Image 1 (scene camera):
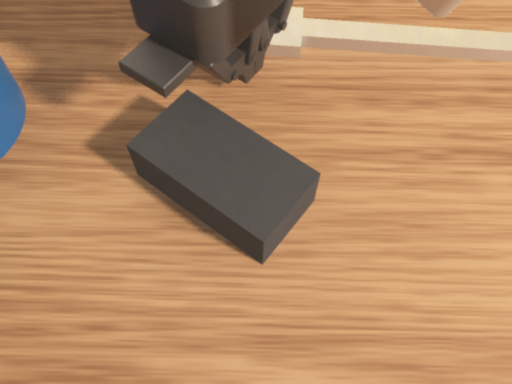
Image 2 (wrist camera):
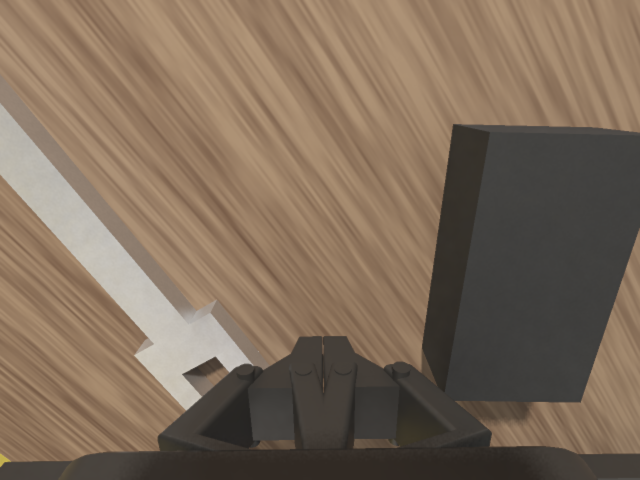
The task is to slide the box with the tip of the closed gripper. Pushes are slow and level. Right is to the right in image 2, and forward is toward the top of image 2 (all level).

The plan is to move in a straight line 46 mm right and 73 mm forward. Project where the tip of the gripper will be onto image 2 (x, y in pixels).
(511, 114)

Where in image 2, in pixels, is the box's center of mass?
(517, 265)

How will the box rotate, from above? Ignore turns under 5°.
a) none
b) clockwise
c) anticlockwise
b

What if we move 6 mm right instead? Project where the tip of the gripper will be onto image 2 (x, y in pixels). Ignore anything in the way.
(341, 359)

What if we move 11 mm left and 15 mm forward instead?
(288, 319)
